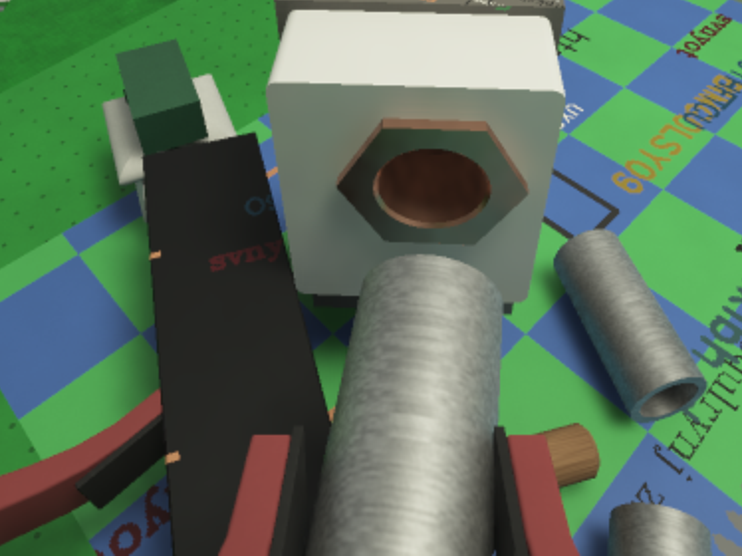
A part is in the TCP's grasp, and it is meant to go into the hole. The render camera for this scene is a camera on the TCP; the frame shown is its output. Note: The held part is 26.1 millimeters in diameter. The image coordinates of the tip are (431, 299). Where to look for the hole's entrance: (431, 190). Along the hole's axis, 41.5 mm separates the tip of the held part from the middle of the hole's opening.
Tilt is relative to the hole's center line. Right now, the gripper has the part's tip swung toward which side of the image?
Right
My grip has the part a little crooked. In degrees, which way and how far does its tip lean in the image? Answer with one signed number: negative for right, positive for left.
-5.5°
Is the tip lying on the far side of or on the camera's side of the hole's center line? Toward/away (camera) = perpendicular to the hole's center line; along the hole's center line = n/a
Camera's side
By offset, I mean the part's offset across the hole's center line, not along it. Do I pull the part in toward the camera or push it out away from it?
Push it out away from the camera, 16 mm.
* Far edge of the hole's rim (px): (431, 225)
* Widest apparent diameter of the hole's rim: 109 px
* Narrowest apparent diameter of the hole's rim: 74 px
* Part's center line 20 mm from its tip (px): (417, 405)
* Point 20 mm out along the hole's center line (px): (430, 258)
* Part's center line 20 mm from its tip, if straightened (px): (429, 406)
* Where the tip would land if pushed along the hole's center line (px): (433, 141)
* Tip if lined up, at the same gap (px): (429, 347)
